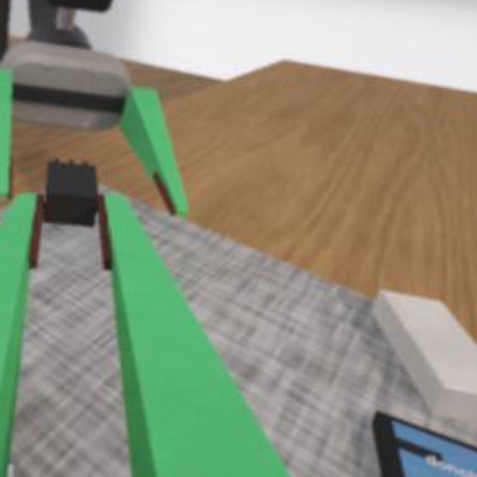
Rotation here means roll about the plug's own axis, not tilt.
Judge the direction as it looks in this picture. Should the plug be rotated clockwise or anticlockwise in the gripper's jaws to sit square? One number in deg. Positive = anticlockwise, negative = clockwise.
5
